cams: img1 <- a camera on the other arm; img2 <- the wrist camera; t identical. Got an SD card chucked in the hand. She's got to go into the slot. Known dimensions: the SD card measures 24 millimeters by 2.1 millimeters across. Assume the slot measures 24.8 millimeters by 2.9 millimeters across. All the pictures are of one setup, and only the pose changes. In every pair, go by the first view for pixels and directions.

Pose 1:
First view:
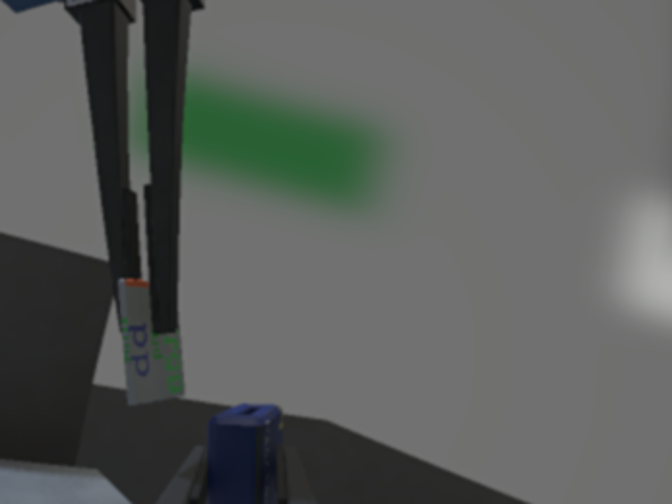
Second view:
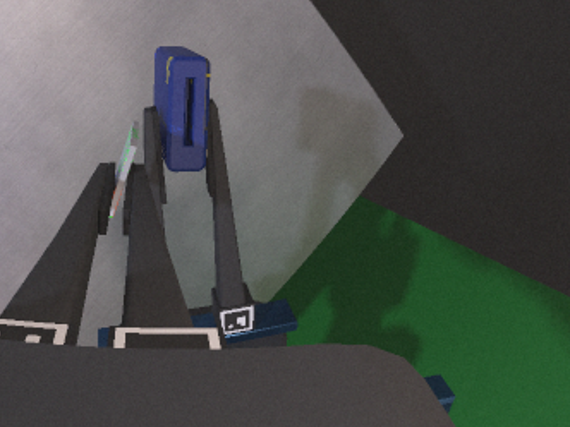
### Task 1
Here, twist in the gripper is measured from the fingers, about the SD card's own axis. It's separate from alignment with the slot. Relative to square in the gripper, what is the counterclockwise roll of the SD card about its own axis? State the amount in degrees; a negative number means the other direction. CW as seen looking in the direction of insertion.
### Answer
-16.9
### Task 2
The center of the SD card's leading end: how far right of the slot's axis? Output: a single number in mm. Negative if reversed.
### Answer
-25.5
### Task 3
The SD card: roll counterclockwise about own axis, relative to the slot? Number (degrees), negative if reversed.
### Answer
-16.9
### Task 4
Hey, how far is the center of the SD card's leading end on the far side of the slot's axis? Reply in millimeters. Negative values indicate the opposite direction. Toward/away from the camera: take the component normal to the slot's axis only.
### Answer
-7.8
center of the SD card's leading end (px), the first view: (158, 400)
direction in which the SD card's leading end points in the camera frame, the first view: [0.08, 1.00, 0.01]

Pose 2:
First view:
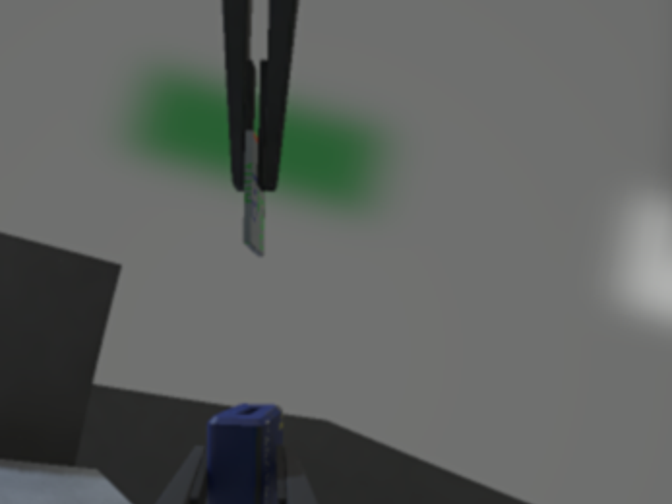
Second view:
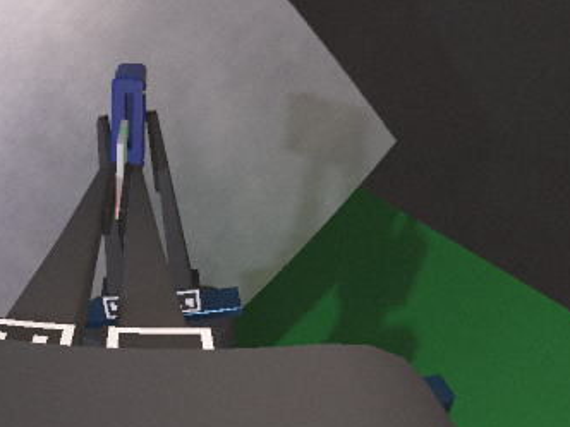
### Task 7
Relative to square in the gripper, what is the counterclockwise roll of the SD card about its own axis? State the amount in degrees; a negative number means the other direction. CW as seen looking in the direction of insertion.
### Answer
0.0
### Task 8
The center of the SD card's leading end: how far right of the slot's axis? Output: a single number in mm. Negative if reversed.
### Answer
0.0
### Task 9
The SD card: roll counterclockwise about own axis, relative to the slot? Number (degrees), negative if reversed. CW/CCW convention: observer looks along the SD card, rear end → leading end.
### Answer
0.0
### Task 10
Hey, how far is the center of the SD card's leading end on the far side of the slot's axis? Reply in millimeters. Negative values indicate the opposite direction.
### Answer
0.0
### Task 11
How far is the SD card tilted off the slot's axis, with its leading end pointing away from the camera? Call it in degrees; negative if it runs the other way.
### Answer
0.0
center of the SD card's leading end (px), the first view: (254, 250)
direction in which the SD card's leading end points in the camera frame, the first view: [-0.02, 1.00, 0.01]
